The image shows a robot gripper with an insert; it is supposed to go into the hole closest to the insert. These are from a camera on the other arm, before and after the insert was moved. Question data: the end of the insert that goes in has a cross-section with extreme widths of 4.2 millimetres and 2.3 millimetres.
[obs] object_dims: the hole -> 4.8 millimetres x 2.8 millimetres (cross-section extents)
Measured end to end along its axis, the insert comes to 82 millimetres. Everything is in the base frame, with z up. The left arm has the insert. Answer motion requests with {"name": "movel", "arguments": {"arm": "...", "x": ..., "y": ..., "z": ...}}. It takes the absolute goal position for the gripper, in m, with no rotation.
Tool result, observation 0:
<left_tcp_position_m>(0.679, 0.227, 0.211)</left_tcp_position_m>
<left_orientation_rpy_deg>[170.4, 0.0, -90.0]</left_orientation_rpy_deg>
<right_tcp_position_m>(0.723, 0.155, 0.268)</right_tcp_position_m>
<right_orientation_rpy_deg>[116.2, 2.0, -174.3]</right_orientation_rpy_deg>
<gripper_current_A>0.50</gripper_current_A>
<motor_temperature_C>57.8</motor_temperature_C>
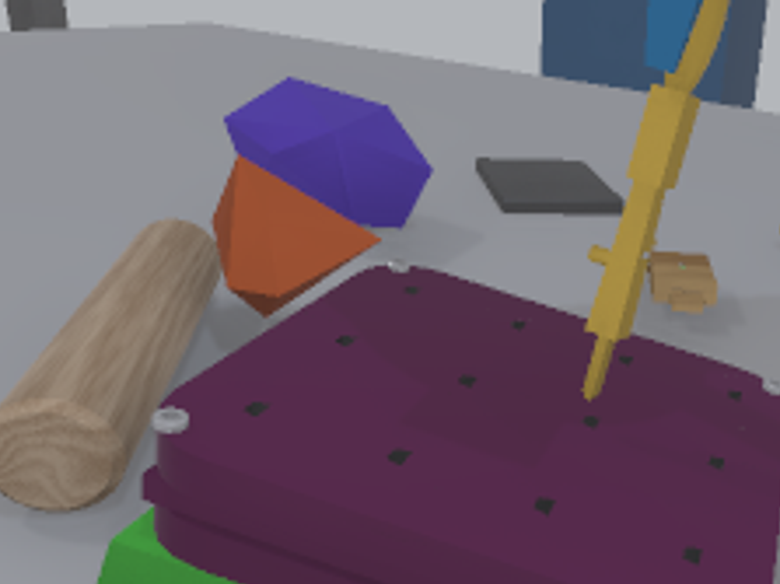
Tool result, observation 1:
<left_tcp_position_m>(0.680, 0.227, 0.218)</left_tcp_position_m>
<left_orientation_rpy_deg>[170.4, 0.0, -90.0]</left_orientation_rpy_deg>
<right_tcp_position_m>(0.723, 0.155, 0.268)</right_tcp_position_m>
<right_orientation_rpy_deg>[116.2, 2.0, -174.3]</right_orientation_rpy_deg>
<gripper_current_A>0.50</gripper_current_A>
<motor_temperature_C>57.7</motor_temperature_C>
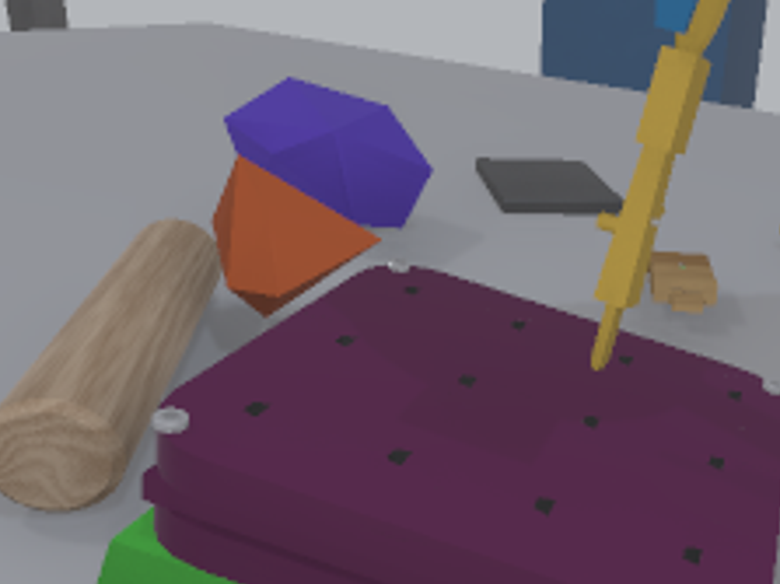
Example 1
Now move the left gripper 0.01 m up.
{"name": "movel", "arguments": {"arm": "left", "x": 0.680, "y": 0.227, "z": 0.228}}
